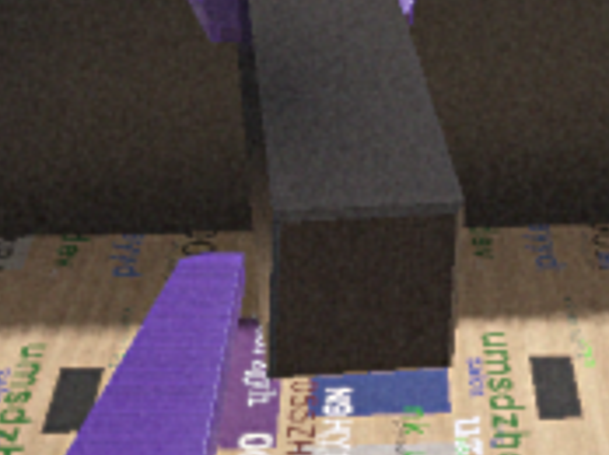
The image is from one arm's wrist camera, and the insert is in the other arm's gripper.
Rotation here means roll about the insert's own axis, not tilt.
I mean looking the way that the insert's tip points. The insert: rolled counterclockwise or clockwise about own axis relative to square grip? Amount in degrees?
Counterclockwise, 2.4°
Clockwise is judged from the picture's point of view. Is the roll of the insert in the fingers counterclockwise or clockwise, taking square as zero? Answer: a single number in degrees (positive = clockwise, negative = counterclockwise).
+2.4
